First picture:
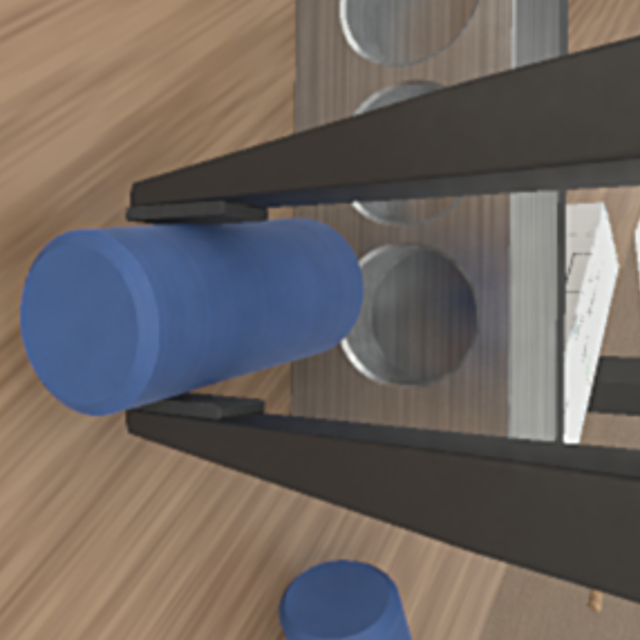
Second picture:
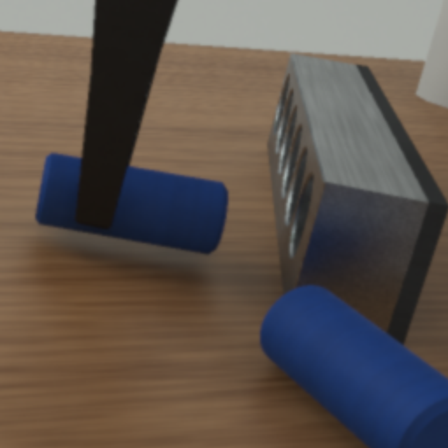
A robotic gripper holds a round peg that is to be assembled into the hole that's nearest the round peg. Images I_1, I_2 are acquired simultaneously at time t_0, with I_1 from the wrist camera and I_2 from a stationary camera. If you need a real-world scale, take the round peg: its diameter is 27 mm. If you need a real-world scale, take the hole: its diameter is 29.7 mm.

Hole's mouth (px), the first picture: (404, 315)
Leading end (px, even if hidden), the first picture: (304, 285)
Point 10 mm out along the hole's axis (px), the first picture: (384, 315)
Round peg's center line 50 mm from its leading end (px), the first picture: (146, 312)
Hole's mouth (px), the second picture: (301, 215)
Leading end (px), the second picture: (220, 219)
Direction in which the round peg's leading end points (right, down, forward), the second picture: [0.98, 0.18, -0.09]
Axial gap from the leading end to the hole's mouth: 26 mm
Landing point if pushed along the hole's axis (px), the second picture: (293, 234)
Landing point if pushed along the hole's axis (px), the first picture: (362, 289)

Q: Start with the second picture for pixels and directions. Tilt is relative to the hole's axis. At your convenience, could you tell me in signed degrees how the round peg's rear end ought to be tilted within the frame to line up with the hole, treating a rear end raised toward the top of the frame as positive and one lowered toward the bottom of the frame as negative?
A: +2°

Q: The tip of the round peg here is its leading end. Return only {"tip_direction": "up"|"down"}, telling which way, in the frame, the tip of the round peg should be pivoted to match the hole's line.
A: {"tip_direction": "down"}

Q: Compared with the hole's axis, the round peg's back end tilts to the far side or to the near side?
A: Near side

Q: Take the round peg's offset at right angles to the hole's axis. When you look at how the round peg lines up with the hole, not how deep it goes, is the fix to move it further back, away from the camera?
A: No
